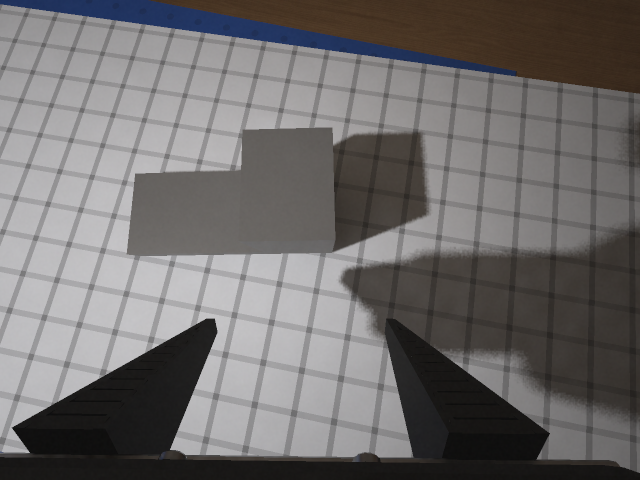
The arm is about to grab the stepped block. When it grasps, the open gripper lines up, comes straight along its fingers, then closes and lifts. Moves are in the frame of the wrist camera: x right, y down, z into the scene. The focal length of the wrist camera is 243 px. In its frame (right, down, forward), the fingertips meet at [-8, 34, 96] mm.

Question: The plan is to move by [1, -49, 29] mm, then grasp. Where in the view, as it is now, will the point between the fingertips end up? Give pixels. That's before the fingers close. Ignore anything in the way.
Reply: [306, 209]

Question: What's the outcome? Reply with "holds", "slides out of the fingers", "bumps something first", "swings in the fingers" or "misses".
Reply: holds

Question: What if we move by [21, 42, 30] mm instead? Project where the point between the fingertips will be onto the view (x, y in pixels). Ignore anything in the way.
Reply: [345, 386]

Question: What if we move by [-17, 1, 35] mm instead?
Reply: [273, 303]

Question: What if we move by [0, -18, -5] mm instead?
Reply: [299, 282]

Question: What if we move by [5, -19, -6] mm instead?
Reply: [312, 279]

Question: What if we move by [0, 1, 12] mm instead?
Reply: [302, 319]

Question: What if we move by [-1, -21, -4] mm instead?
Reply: [297, 274]

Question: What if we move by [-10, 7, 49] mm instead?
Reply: [290, 308]
